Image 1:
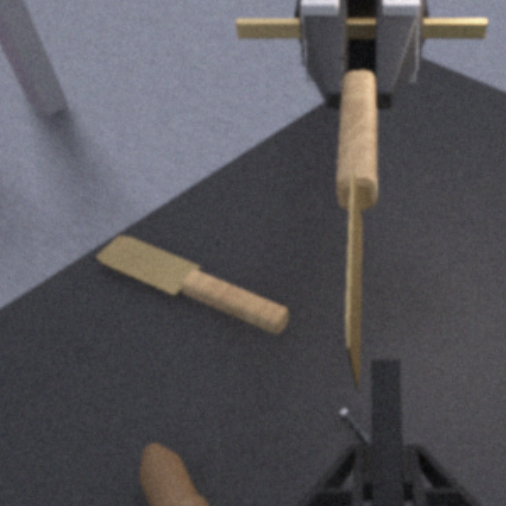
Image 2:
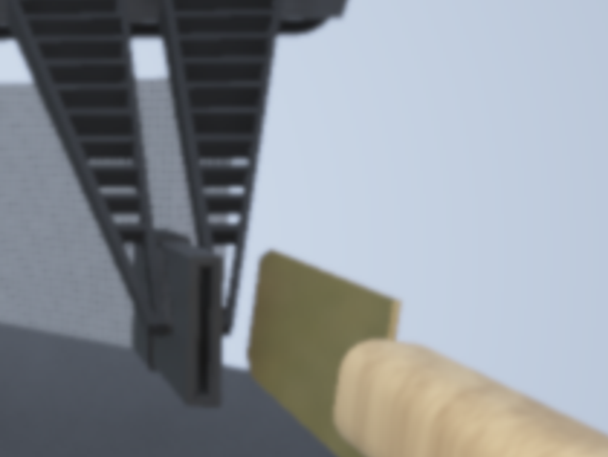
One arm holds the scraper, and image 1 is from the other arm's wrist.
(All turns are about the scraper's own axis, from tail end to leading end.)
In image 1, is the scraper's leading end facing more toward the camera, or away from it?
toward

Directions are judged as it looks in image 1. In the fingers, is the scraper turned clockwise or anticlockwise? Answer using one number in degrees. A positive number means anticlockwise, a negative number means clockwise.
5

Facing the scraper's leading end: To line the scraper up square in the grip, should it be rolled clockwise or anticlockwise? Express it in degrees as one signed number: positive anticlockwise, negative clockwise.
-5

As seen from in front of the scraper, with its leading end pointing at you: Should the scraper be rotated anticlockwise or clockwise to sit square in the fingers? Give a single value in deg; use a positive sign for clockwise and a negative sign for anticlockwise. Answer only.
5
